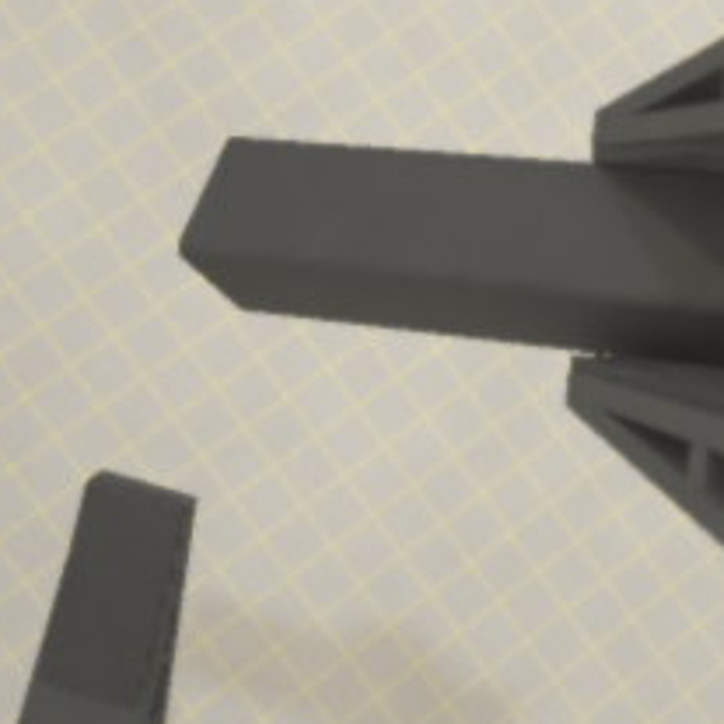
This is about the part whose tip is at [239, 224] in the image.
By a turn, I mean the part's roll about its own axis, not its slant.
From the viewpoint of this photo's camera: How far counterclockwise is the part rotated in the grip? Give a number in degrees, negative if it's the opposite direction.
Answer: -27
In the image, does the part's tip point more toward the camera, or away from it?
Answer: Away
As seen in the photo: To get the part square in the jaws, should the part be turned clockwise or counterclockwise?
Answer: Counterclockwise
